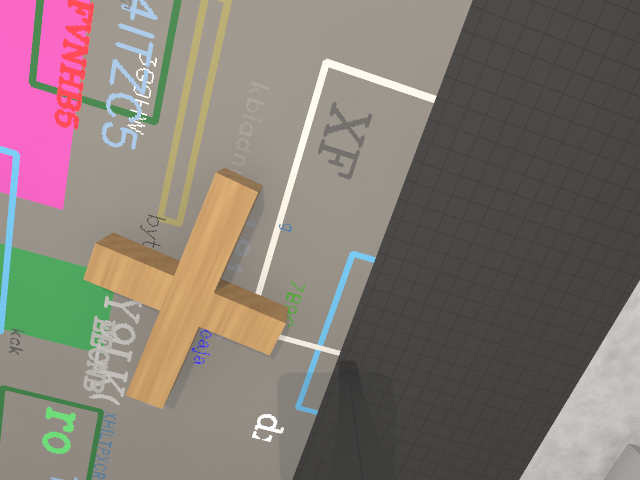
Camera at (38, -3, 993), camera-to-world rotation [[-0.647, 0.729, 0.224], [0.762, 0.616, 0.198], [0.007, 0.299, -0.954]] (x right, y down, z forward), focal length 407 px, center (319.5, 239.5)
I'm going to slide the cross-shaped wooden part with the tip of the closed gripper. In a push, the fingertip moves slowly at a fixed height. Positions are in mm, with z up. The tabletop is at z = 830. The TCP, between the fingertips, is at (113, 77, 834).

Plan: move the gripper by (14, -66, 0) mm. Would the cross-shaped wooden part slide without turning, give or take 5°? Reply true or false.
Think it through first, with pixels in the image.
The push goes from (347, 365) to (210, 301).
In the image, it goes mostly left.
The center of mass is at (191, 294).
The push's line passes through the center of mass.
Pushing left, through the center of mass, slides it with almost no turn.
Answer: true

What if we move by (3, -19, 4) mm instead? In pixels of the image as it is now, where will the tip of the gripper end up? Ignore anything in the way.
(311, 351)
